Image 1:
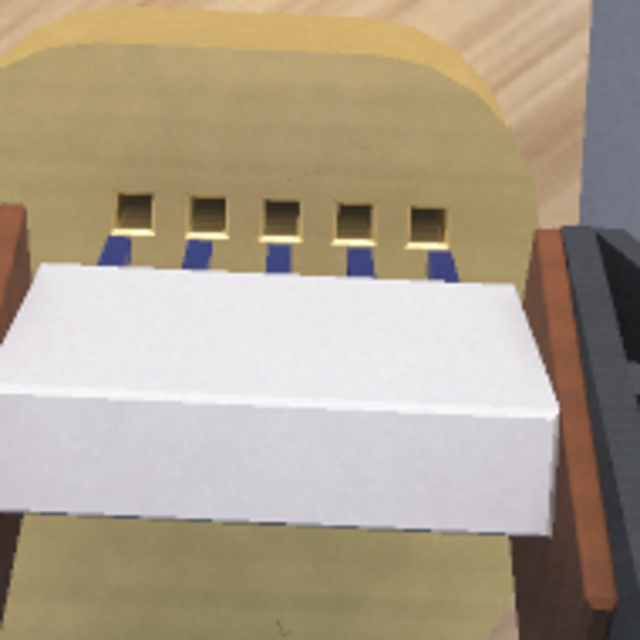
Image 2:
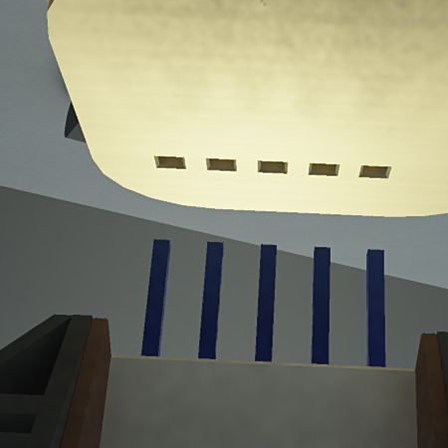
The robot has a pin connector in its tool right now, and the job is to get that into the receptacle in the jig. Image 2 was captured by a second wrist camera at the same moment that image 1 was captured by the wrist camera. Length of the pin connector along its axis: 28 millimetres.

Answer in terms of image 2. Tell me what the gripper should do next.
It's lined up and straight, so push it straight in.
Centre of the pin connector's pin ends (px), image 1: (279, 255)
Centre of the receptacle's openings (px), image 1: (281, 220)
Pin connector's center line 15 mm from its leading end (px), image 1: (274, 351)
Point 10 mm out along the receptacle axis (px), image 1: (278, 272)
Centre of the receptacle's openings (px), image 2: (272, 167)
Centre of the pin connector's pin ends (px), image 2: (268, 247)
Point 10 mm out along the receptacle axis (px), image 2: (268, 264)
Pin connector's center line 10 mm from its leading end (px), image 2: (263, 353)
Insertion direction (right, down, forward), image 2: [0.04, -0.88, 0.48]
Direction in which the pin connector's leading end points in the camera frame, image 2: [0.04, -0.88, 0.48]
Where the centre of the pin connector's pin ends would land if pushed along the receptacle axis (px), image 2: (272, 168)
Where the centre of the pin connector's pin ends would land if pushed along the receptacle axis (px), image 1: (281, 214)
